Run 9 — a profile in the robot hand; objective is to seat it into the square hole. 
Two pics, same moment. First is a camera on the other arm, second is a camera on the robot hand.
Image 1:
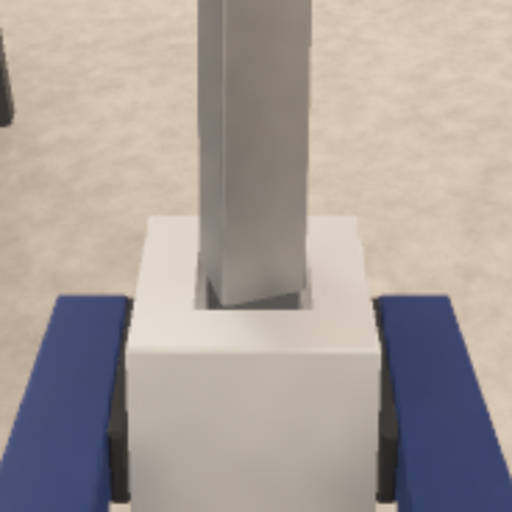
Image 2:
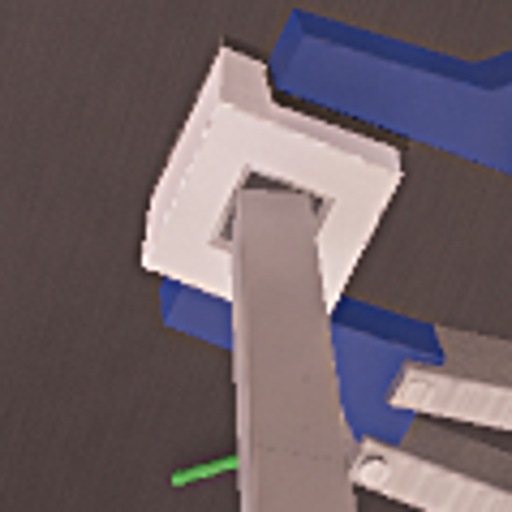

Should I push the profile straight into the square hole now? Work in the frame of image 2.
Not yet. Twist the profile 18° clockwise, as seen from its back end. Then push it straight in.
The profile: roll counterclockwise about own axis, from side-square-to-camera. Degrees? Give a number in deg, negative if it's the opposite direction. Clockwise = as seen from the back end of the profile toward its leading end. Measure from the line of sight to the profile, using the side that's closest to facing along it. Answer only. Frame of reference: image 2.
-10
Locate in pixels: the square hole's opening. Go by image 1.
[253, 274]
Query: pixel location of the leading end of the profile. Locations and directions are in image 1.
[251, 272]
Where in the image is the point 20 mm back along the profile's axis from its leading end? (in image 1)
[252, 116]
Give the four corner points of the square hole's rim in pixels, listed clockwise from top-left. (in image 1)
[208, 248], [298, 248], [302, 303], [204, 303]
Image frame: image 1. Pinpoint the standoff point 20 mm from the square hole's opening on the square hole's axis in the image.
[253, 116]
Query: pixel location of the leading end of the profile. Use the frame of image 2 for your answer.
[270, 224]
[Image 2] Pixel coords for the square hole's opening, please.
[270, 222]
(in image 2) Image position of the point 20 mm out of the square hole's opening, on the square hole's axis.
[271, 292]
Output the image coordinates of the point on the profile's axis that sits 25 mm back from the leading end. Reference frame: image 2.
[278, 317]
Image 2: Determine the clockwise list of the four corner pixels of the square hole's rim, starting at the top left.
[250, 173], [324, 203], [290, 269], [217, 240]
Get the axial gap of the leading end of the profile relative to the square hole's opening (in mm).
0.3
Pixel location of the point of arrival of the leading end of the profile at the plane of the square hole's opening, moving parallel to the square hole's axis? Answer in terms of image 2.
[270, 223]
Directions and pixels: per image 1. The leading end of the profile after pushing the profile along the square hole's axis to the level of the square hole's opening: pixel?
[251, 274]
